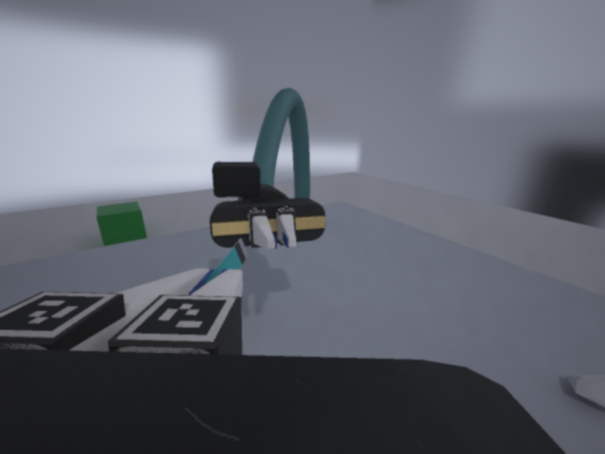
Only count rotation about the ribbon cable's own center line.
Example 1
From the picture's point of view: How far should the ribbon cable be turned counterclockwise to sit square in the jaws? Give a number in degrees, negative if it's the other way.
-18.5

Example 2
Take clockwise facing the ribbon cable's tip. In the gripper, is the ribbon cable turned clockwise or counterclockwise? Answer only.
clockwise

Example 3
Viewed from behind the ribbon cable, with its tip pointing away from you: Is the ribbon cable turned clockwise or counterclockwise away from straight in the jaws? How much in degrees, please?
18.5 deg counterclockwise

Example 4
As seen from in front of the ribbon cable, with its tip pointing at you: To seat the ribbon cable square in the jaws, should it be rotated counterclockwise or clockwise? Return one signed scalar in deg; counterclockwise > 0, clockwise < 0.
18.5
